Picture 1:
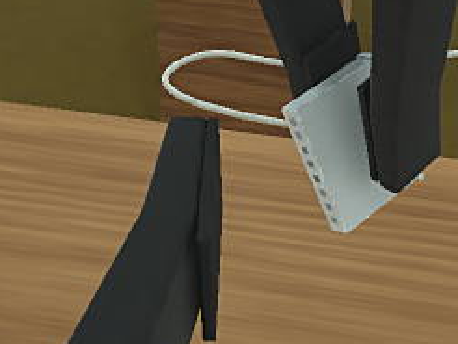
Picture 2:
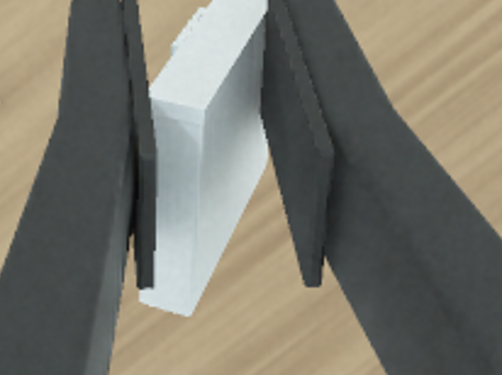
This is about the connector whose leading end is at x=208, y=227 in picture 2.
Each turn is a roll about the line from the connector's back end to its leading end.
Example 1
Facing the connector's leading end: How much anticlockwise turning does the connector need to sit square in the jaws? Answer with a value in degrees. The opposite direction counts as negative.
-24
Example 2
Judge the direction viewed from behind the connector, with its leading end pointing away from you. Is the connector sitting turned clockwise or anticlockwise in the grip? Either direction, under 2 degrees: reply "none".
clockwise
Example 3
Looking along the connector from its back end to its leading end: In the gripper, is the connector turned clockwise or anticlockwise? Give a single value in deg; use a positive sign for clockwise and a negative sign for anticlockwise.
24
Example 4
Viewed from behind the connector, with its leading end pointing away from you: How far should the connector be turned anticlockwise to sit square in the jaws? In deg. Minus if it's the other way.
24
